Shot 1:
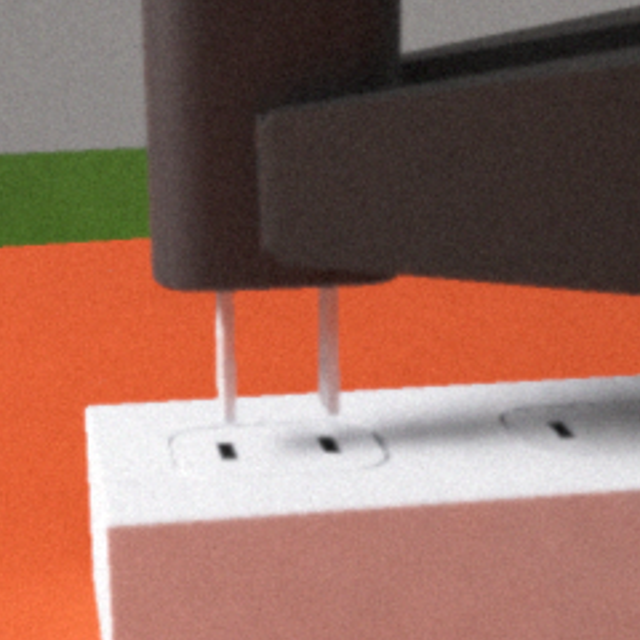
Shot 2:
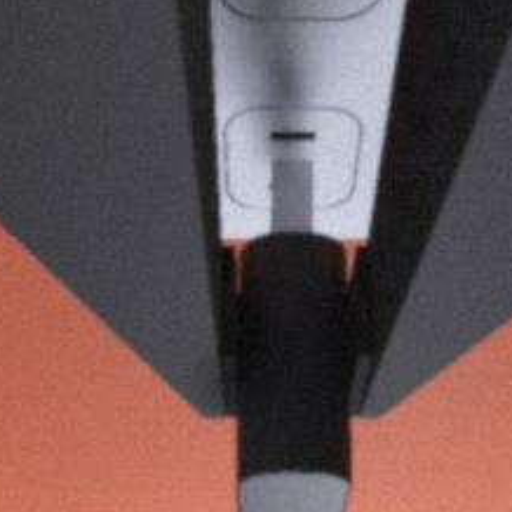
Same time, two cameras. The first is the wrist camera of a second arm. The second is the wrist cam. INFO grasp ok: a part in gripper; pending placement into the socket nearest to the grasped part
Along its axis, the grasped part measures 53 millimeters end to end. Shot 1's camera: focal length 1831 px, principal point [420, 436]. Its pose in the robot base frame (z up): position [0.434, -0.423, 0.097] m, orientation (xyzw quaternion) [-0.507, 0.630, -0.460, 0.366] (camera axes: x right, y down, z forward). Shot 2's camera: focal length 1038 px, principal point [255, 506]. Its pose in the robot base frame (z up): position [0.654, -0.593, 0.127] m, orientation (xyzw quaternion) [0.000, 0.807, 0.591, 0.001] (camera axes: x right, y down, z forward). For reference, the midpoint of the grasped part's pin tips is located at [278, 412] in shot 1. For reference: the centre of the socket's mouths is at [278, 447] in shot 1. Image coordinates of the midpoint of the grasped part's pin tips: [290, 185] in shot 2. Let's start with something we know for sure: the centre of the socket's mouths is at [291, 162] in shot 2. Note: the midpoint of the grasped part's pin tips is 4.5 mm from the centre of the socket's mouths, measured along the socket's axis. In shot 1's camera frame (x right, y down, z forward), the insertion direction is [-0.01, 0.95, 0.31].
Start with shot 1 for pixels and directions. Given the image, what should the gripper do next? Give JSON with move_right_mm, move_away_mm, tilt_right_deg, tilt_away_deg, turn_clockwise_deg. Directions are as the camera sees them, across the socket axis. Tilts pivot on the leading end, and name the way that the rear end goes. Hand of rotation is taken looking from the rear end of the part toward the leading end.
{"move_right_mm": -0.2, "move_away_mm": -0.2, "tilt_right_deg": 0, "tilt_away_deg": 0, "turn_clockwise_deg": 0}
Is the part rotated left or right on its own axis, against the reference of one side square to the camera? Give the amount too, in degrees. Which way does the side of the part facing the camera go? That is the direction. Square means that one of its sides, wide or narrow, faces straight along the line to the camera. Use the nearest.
8° right
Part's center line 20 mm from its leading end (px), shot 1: [276, 254]
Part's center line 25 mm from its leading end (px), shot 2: [291, 329]
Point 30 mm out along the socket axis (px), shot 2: [293, 333]
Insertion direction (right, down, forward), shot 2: [0.00, -0.95, 0.30]
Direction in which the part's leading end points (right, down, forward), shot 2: [0.01, -0.95, 0.30]
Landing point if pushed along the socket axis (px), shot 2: [290, 161]
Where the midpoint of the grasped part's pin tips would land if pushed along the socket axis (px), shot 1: [279, 447]
